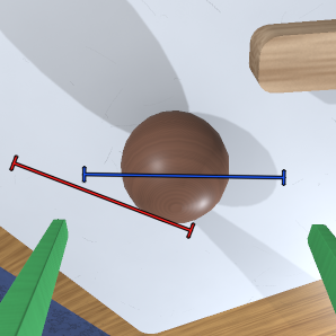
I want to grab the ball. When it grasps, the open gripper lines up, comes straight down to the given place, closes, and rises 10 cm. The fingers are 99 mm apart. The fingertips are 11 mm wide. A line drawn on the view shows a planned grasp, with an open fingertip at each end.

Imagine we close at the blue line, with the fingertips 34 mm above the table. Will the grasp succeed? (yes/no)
yes
